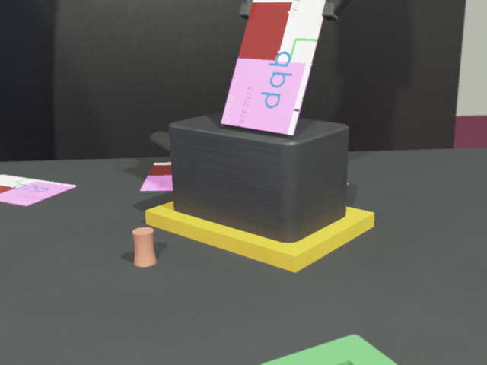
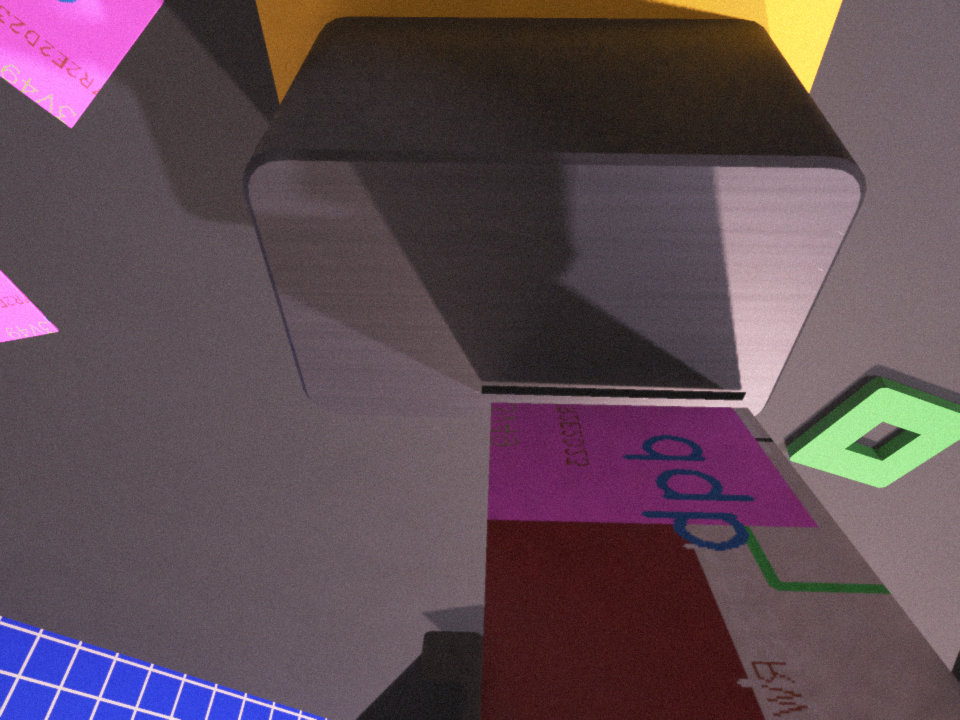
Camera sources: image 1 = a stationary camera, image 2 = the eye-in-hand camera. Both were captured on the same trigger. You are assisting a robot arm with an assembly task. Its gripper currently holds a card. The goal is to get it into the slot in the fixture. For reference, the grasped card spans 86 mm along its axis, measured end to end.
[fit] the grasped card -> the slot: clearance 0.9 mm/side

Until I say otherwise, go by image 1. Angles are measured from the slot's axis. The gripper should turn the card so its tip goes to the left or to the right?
So the tip goes to the right.
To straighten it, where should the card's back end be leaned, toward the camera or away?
It should be leaned toward the camera.
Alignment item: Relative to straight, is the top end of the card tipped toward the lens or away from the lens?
The top end is tipped 19° away from the lens.
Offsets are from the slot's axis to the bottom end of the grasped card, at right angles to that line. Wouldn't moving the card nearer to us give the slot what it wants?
No
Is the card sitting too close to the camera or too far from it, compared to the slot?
Too close
